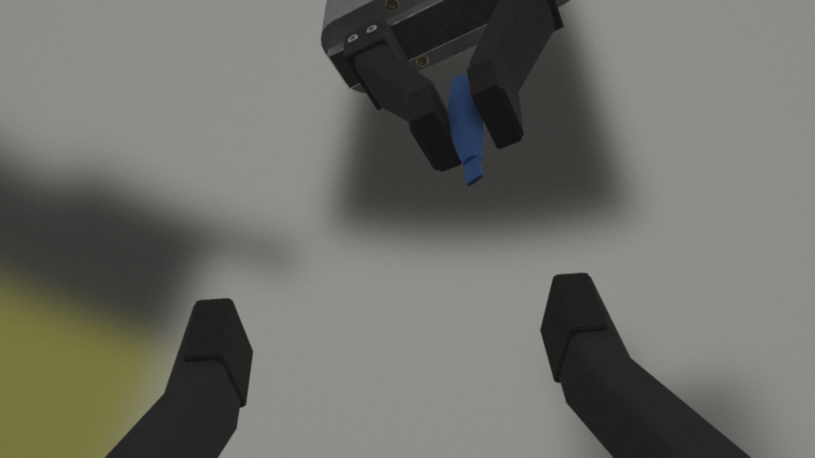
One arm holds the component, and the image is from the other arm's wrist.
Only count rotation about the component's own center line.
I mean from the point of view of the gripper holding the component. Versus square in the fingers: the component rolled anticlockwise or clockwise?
Clockwise
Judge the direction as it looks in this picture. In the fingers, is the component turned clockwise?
No
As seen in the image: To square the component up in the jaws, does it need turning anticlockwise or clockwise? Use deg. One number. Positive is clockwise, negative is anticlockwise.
18
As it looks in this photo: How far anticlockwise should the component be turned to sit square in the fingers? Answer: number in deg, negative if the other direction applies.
-18
